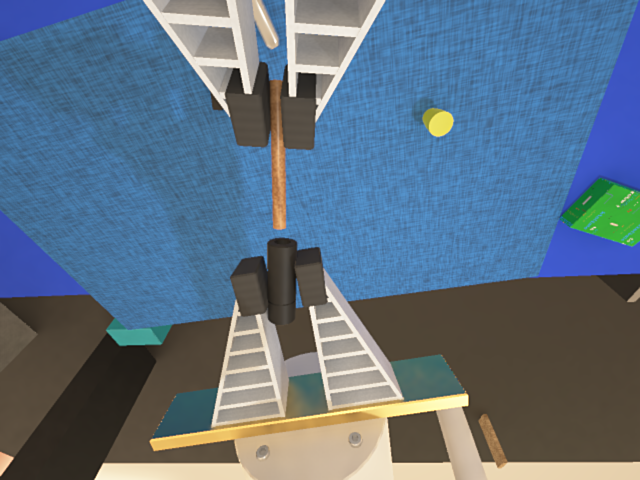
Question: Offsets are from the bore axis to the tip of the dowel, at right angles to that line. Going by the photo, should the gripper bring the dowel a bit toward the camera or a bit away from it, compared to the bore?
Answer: A bit toward the camera, 1.7 mm.
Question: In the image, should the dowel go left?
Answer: No
